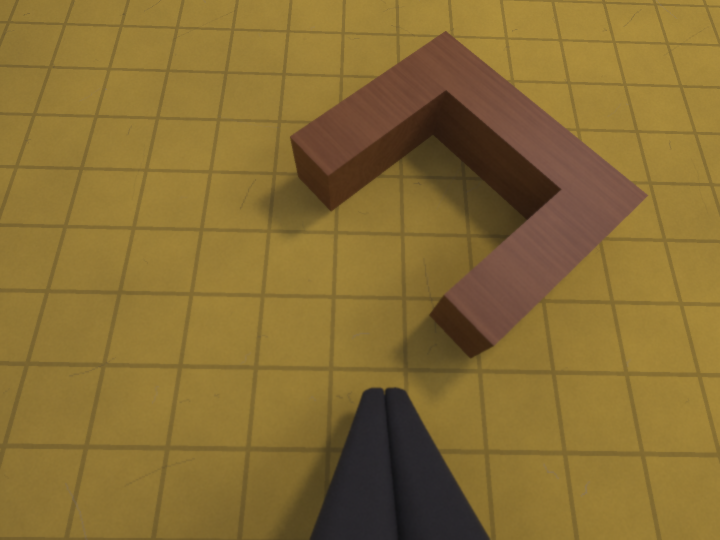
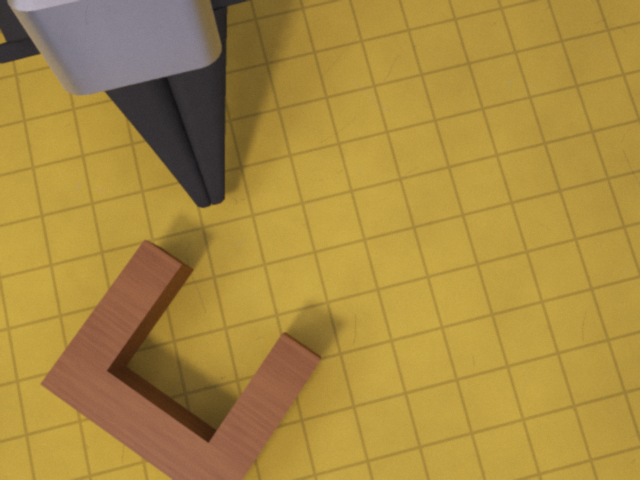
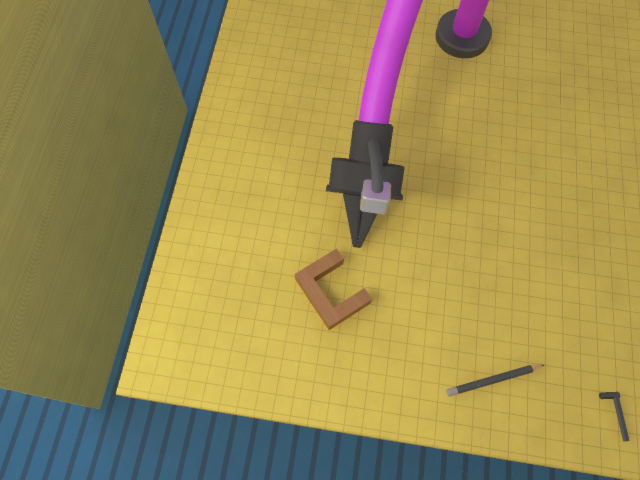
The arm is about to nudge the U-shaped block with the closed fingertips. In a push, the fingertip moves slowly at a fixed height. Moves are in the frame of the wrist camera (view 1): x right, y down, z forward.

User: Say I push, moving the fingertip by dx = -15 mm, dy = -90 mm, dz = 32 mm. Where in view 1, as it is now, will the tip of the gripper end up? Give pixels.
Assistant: [337, 113]

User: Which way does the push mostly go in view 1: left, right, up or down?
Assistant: up

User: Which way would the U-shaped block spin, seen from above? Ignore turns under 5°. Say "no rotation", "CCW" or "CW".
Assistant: CW

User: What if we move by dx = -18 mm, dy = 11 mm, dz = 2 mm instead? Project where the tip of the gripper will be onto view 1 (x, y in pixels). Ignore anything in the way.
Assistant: [320, 428]

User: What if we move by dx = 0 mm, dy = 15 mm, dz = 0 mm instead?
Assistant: [384, 446]

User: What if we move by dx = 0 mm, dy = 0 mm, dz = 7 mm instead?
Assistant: [382, 386]

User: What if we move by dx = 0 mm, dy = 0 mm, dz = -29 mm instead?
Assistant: [391, 432]
